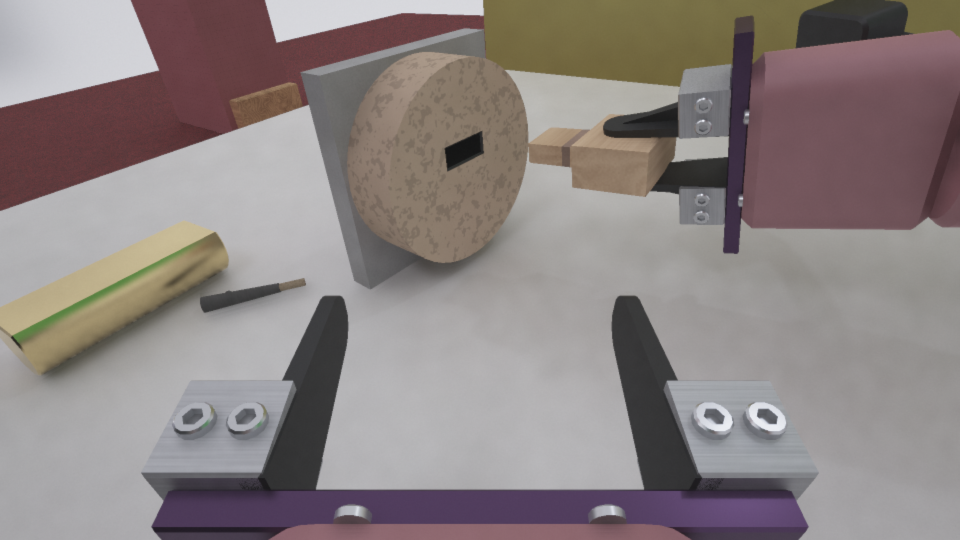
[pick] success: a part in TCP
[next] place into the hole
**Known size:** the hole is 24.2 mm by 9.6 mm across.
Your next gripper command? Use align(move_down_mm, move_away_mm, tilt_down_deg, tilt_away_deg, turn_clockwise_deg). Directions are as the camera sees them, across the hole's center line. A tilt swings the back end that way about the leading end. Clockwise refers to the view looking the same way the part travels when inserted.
align(10.6, -16.8, 7, -7, 0)
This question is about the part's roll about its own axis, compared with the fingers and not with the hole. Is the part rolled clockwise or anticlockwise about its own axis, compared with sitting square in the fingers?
Clockwise
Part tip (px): (539, 144)
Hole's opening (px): (465, 150)
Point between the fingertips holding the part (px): (606, 153)
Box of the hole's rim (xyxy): [446, 133, 482, 169]
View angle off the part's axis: 65 deg
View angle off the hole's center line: 49 deg
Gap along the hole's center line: 28.9 mm
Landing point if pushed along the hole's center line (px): (491, 133)
